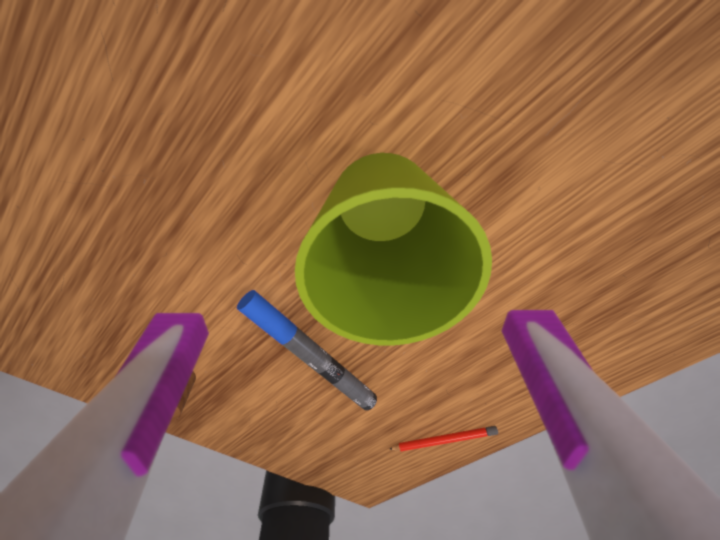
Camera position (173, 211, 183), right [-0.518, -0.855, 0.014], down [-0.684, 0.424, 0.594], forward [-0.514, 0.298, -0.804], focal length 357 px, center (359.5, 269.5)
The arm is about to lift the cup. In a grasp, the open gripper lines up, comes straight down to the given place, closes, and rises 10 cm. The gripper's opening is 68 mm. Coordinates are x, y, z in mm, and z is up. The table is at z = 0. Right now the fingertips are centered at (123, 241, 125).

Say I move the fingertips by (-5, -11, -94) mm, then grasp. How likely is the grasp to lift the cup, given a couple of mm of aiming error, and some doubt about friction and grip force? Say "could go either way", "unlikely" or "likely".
could go either way

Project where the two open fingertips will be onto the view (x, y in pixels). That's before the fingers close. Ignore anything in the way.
(304, 167) and (459, 167)

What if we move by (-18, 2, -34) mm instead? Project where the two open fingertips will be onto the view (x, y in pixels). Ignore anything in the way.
(274, 284) and (478, 283)

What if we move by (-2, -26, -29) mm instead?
(316, 215) and (563, 214)

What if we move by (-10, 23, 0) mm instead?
(170, 379) and (430, 376)

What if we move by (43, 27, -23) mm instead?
(25, 190) and (308, 189)

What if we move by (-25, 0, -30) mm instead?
(292, 303) and (497, 302)

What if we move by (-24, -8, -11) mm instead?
(304, 337) and (545, 335)

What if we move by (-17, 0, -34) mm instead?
(278, 281) and (485, 280)

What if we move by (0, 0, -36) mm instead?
(245, 239) and (464, 238)
